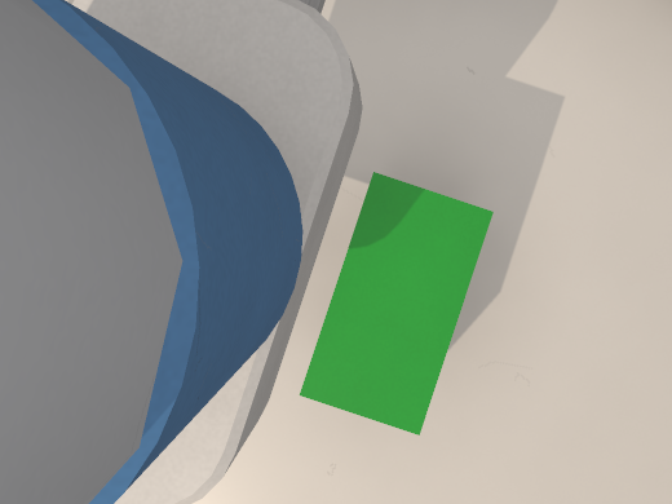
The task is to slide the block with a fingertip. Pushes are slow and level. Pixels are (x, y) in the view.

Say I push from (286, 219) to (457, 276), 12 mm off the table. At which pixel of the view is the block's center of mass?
(396, 291)

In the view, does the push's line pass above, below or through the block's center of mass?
Above it

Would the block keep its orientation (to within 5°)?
No.
